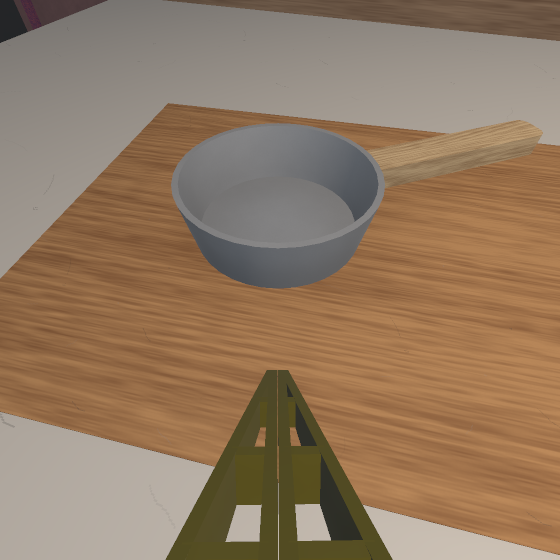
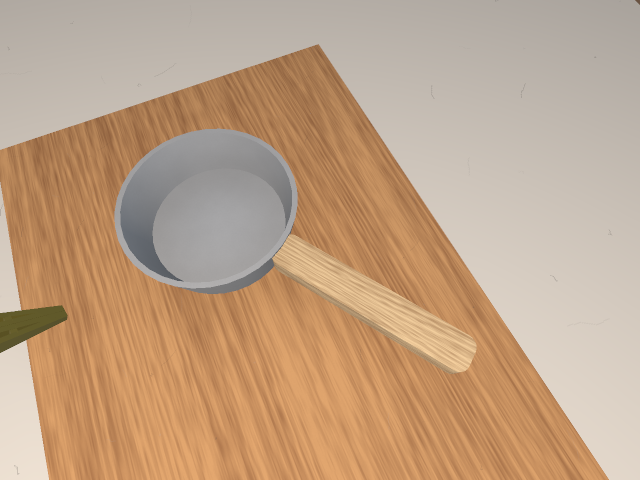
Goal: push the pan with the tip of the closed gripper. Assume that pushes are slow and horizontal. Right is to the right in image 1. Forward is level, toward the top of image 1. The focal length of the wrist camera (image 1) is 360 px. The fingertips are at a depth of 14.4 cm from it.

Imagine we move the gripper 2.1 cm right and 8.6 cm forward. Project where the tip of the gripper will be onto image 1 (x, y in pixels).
[316, 231]

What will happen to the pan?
It slides, and turns counterclockwise by about 5° (seen from above).

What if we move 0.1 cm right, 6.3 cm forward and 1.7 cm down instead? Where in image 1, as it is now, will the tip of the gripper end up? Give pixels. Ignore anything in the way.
[280, 281]

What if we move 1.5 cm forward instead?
[277, 341]
